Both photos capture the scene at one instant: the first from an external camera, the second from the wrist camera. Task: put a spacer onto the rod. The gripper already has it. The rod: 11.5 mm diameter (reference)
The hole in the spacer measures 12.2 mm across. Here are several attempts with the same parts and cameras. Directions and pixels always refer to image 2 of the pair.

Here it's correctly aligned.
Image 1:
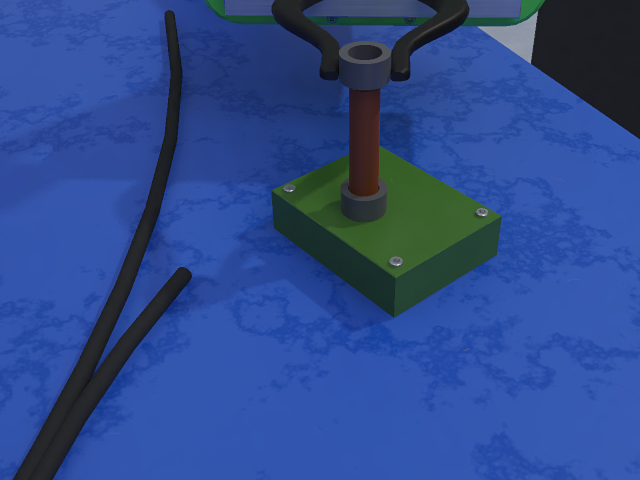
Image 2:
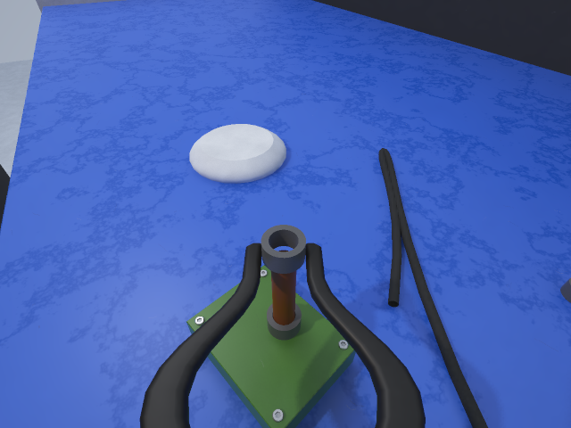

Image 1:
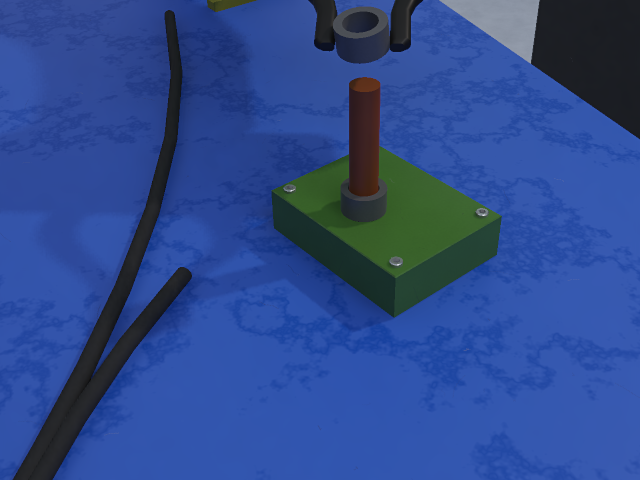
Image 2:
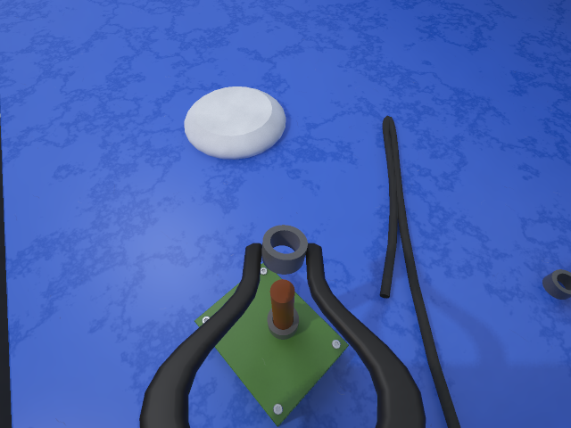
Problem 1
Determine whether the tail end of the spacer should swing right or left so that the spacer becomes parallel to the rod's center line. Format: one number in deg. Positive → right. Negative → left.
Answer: -6

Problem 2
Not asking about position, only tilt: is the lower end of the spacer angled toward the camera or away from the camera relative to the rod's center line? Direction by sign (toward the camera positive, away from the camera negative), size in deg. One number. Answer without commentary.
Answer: +10

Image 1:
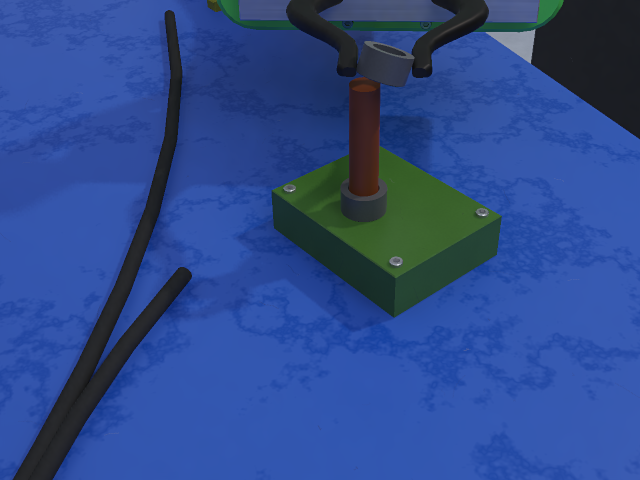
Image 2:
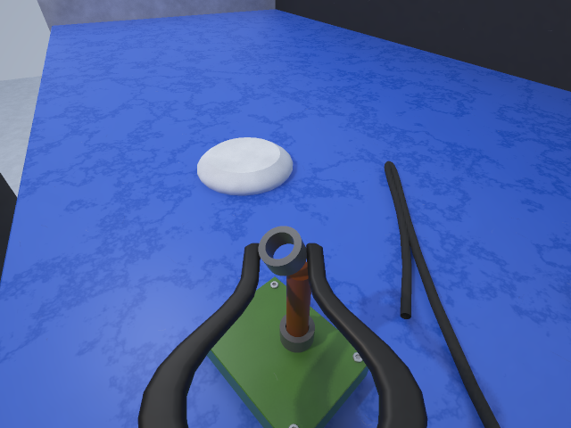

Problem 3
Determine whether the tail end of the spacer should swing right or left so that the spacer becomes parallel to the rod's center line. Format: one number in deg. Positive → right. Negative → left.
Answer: +16

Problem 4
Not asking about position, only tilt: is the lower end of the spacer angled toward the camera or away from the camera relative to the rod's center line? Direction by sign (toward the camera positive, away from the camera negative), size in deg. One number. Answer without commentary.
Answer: -16

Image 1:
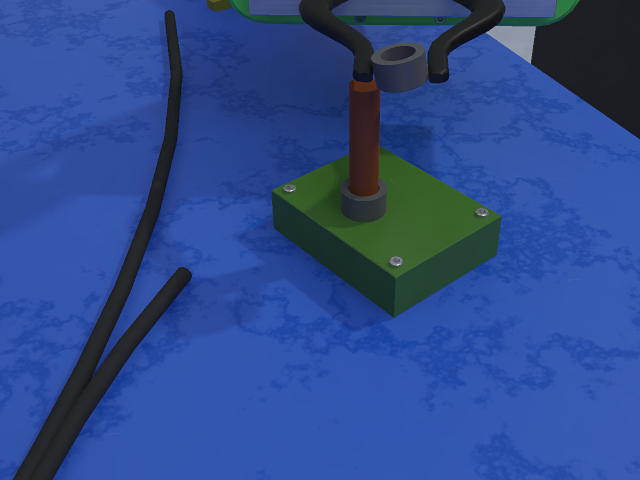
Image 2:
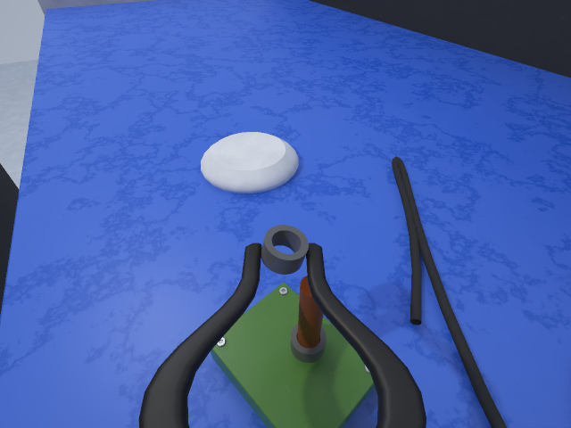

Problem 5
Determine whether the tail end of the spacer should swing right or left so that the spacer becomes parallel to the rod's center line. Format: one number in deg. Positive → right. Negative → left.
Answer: -11

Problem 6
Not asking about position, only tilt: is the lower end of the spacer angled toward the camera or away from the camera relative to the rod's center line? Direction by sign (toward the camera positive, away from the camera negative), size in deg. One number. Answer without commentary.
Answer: -3

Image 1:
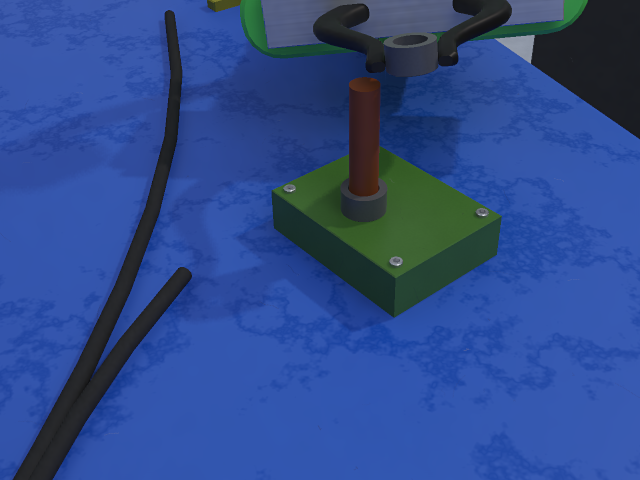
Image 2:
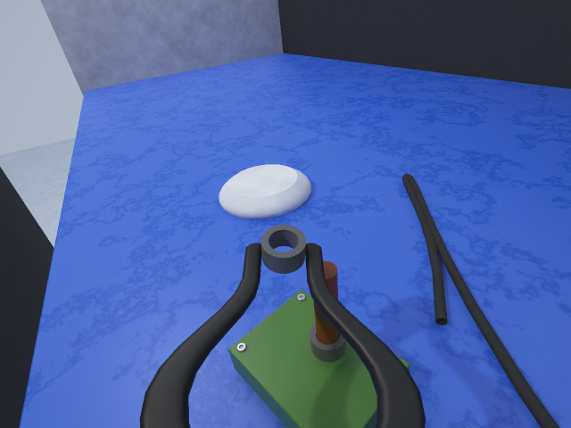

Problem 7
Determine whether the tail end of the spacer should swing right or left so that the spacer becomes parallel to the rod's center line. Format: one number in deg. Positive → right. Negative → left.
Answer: -6

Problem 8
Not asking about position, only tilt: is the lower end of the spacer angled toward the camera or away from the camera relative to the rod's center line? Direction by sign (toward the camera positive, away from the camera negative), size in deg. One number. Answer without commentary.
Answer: -9
